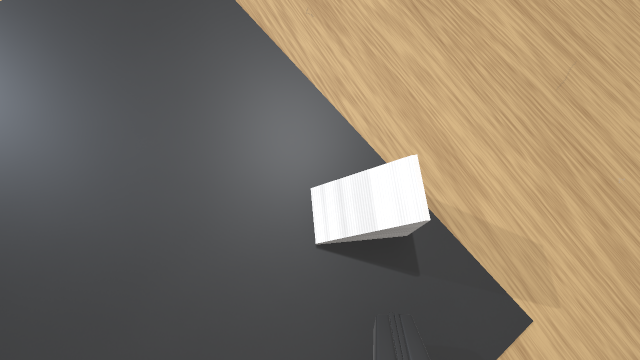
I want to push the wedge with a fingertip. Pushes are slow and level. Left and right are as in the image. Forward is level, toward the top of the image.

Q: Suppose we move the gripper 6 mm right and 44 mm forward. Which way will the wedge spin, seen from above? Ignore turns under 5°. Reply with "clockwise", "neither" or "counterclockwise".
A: counterclockwise

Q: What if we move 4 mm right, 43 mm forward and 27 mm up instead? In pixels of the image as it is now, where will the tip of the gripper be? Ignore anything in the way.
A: (410, 189)

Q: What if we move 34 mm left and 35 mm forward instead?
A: (303, 226)

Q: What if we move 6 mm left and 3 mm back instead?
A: (377, 330)

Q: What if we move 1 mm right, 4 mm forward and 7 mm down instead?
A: (390, 309)
